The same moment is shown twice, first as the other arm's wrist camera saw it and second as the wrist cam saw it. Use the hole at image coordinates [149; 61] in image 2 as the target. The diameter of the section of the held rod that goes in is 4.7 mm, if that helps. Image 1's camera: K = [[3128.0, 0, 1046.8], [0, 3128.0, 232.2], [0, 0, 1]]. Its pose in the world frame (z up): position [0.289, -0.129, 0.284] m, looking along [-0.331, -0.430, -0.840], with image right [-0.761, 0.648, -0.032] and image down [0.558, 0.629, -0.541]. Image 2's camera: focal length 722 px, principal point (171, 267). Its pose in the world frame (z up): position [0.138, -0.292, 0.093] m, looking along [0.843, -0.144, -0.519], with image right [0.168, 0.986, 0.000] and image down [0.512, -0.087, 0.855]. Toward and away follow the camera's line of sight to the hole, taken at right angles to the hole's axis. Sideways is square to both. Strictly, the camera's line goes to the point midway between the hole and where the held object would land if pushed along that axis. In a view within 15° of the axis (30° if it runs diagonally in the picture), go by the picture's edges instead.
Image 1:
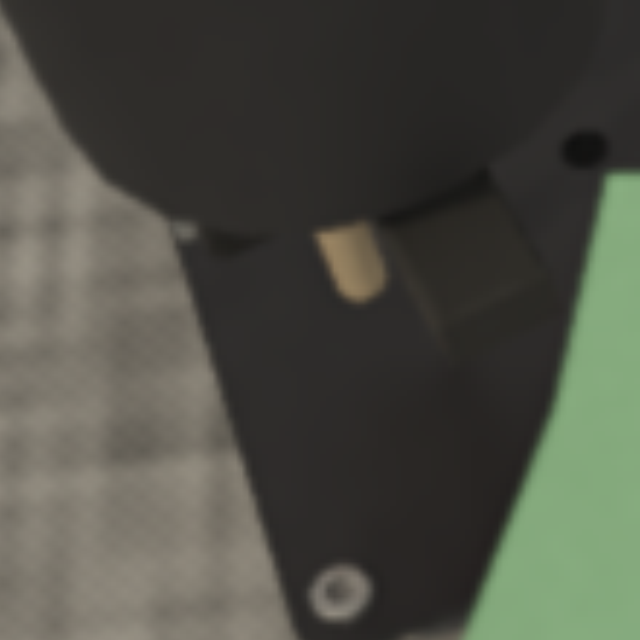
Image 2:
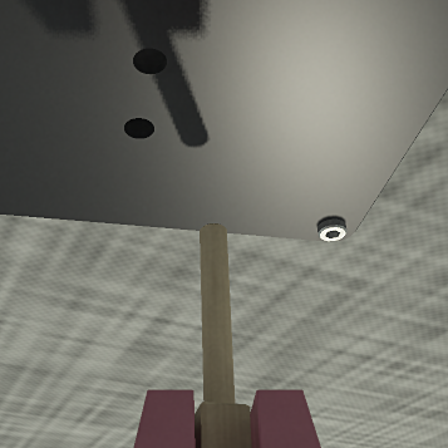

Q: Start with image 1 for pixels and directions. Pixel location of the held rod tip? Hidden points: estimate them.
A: (362, 281)
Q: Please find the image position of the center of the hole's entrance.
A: (584, 149)
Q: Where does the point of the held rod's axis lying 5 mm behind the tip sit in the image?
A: (351, 254)
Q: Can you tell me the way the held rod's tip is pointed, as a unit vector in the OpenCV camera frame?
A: [0.03, 0.54, 0.84]
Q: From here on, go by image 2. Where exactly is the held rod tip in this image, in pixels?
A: (213, 229)
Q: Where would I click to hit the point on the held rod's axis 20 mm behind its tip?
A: (216, 334)
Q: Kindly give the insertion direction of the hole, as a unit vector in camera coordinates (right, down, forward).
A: [0.00, -0.85, 0.52]
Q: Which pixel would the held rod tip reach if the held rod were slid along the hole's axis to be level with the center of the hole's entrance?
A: (211, 178)
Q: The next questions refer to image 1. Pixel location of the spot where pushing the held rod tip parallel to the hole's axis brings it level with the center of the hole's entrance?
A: (386, 339)
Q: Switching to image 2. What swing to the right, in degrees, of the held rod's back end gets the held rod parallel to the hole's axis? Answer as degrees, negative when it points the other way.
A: 0
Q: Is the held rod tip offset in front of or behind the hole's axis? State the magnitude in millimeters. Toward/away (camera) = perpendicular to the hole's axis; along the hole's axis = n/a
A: 27.9 mm behind
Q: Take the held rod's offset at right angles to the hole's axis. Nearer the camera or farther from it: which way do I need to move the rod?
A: Nearer the camera.
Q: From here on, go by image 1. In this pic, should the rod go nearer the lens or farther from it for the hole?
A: Farther
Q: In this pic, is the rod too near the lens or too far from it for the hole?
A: Too near
